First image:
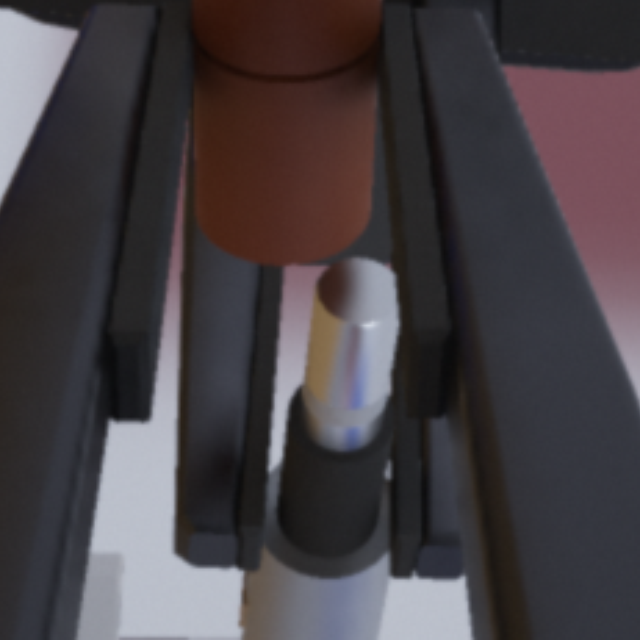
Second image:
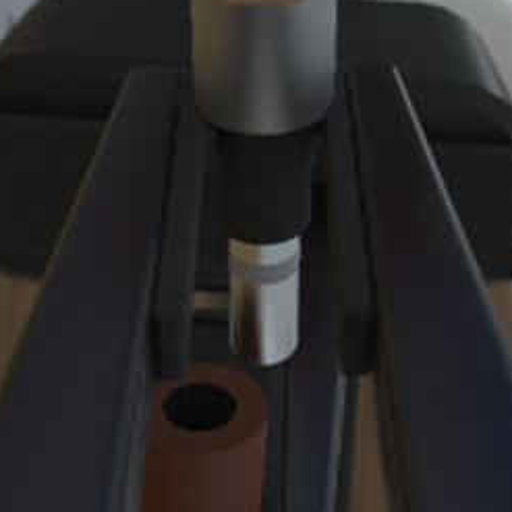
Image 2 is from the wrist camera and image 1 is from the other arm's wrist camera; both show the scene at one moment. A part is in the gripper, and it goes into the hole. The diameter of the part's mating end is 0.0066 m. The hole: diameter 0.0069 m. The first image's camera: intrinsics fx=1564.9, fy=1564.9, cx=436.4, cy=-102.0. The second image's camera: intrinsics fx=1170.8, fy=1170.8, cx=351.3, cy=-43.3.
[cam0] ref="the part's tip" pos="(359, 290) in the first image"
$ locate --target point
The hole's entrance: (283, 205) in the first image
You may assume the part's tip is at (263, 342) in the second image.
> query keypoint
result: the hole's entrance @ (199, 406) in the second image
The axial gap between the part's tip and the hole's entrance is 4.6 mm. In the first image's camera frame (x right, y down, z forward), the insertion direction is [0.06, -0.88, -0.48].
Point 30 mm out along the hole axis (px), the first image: (278, 484)
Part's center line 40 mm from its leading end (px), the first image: (315, 592)
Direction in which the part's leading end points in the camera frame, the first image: [0.12, -0.81, -0.57]
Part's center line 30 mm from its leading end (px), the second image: (264, 74)
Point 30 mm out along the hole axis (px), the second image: (215, 120)
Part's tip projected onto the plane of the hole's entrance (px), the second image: (261, 382)
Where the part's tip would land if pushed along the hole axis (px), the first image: (361, 242)
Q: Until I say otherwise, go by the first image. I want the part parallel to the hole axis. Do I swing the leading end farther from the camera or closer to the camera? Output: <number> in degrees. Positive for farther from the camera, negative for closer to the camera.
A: 6
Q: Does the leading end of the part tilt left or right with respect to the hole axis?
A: Right
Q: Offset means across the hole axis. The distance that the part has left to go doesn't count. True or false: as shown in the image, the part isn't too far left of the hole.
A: True
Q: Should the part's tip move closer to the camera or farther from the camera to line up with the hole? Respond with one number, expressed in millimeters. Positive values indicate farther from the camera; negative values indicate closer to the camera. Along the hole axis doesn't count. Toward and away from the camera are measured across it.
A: 4.0
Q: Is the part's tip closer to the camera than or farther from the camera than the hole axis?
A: Closer
